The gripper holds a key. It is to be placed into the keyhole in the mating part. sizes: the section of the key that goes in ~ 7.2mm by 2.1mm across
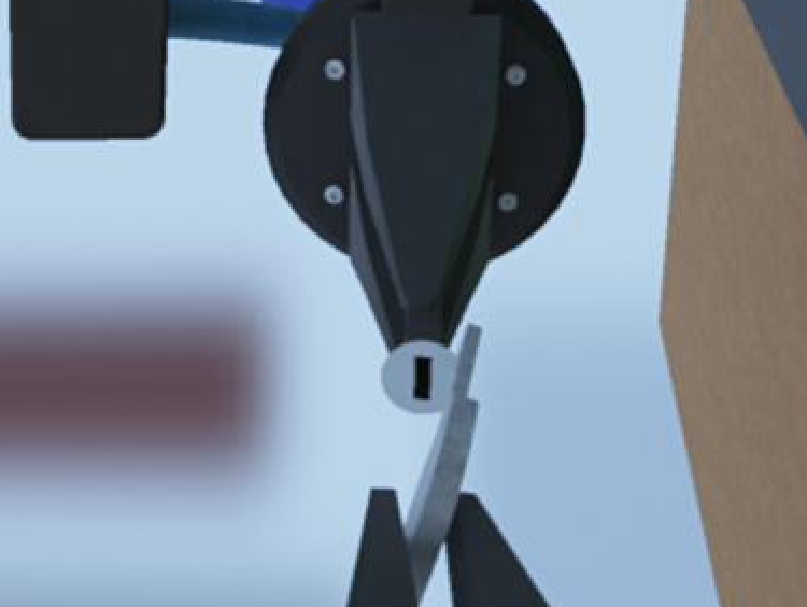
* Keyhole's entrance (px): (422, 378)
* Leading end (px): (470, 335)
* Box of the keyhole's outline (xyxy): [413, 356, 432, 400]
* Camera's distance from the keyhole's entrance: 17.4 cm
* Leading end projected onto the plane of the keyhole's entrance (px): (470, 332)
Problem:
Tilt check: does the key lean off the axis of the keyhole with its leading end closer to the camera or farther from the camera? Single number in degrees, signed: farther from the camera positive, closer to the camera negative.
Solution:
1
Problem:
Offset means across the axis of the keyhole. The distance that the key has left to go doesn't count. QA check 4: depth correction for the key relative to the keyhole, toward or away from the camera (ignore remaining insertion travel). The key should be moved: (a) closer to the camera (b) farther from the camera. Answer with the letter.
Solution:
b
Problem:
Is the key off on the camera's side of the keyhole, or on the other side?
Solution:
the camera's side
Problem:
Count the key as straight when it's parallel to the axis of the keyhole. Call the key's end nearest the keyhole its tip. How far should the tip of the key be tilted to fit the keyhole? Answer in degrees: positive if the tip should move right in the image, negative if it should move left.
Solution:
-9°
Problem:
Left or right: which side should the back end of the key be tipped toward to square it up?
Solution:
Right
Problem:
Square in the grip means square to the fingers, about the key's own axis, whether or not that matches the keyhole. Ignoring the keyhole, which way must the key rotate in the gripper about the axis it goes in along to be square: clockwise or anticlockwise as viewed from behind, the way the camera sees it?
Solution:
anticlockwise
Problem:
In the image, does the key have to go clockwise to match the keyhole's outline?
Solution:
No.
